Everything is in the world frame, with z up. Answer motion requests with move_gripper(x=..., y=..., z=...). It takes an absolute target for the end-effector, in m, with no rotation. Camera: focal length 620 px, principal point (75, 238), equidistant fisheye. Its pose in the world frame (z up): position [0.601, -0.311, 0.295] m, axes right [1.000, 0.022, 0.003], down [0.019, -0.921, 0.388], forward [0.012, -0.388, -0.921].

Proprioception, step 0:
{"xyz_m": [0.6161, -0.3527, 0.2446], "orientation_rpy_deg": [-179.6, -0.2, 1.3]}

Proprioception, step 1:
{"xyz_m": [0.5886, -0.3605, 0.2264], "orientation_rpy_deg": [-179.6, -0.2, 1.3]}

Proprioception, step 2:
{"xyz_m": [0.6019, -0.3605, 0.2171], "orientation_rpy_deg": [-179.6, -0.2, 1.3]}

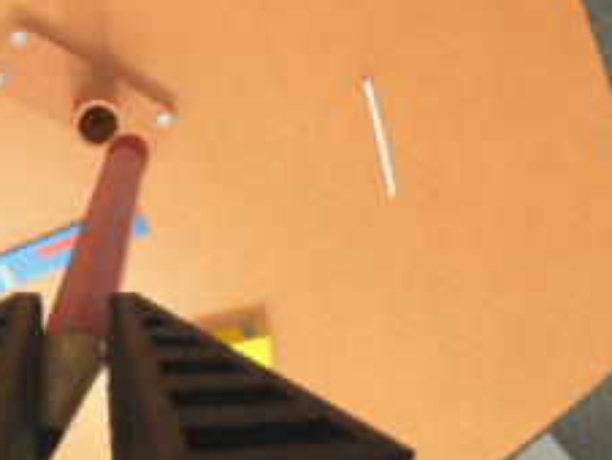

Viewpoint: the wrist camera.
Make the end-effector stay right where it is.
move_gripper(x=0.6019, y=-0.3605, z=0.2171)
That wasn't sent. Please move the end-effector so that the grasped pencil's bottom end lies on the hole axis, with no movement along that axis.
move_gripper(x=0.5976, y=-0.3728, z=0.2171)
